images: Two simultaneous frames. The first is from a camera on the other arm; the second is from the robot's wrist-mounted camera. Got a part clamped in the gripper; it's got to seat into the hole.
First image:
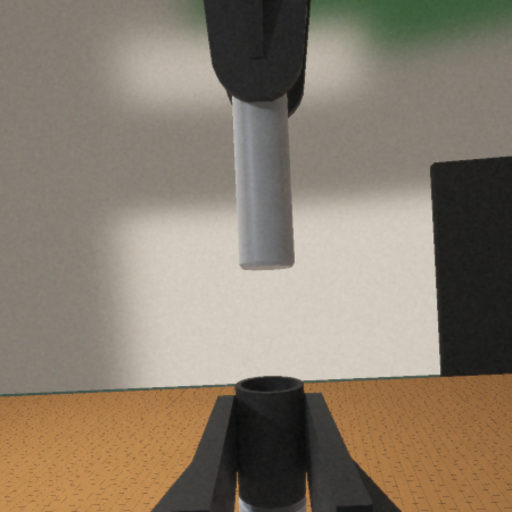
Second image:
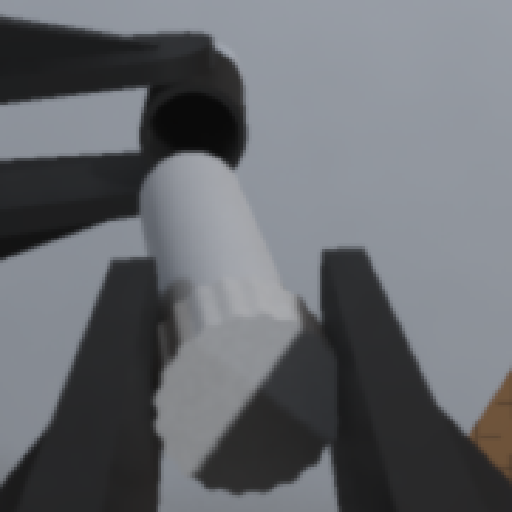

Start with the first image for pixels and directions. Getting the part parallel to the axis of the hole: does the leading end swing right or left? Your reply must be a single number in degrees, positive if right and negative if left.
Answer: -1
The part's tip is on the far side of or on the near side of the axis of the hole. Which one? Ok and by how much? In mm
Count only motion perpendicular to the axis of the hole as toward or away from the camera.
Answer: Far side, 0.2 mm
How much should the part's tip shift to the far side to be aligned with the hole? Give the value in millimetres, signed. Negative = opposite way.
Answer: -0.2
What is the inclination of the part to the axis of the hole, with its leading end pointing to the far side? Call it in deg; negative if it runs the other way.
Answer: -7
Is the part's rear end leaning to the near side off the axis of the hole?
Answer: No
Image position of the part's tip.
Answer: [267, 268]
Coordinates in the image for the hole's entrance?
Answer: [269, 383]
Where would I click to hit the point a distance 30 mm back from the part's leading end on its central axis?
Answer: [261, 139]
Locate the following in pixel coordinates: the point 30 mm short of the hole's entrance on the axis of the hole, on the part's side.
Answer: [266, 253]
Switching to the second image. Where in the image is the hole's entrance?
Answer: [193, 136]
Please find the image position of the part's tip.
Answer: [190, 199]
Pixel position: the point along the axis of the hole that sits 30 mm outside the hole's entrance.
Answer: [187, 207]
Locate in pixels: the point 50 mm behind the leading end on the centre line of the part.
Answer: [242, 375]
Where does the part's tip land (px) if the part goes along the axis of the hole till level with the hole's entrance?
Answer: [194, 137]
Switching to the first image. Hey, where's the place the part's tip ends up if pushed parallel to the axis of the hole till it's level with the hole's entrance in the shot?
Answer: [270, 383]
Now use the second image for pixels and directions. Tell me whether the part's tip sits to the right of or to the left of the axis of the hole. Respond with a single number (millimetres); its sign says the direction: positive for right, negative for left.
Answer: +0.2
